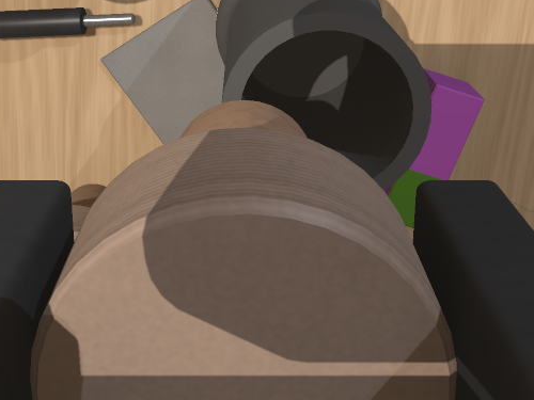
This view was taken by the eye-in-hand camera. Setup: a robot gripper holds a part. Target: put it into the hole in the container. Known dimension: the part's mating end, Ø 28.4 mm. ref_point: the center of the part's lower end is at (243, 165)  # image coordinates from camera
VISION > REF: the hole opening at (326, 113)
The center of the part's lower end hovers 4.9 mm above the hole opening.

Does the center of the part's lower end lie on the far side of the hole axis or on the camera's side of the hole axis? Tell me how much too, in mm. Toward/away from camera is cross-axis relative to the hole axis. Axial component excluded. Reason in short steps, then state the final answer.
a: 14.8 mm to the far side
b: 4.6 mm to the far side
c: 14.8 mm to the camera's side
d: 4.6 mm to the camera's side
Tip at (243, 165), hole at (326, 113)
Gap along the axis ≈ 4.9 mm
Pushed straight in, it lands at (243, 150)
Its miss has a component of 25.1 px away from the camera
Scale that way ≈ 5.5 px/mm
Offset = 25.1 / 5.5 = 4.6 mm
So: b
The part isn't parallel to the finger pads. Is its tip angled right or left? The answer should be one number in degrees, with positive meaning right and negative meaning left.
0
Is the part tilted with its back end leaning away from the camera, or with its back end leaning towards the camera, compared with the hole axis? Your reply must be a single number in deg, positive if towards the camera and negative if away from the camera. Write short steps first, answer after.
If it were straight, the part would be seen about 29° from end-on
It's seen about 29° from end-on
Its back end leans 29 - 29 = 0°
So: 0
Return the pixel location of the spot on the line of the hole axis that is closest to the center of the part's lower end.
(330, 126)
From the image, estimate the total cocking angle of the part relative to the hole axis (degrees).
0 degrees
